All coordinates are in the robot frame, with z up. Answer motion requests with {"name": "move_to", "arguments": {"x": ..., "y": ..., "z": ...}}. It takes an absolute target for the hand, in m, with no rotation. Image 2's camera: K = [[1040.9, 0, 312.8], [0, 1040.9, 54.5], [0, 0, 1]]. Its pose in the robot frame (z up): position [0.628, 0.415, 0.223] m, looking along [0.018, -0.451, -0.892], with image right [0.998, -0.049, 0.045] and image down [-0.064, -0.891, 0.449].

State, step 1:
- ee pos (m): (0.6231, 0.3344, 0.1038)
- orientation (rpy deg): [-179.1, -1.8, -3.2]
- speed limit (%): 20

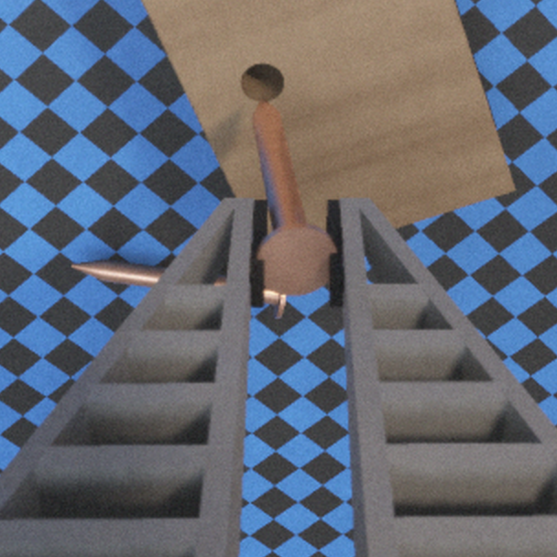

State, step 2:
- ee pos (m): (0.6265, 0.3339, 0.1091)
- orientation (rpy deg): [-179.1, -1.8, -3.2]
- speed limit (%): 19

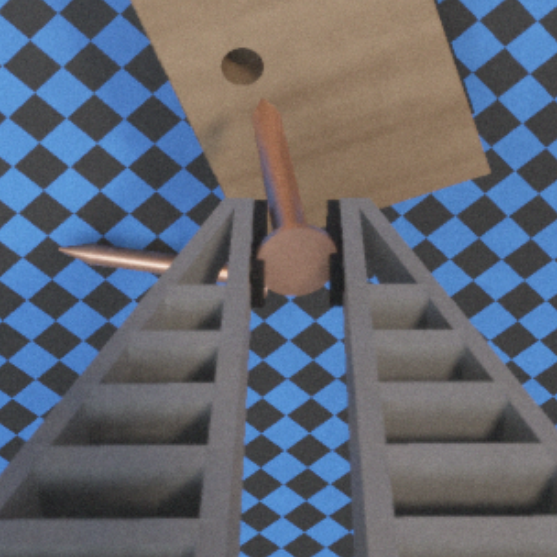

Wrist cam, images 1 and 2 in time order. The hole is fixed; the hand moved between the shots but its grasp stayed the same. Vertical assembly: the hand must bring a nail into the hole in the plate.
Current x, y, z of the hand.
(0.6265, 0.3339, 0.1091)
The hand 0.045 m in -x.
{"name": "move_to", "arguments": {"x": 0.5815, "y": 0.3339, "z": 0.1091}}
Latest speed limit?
19%
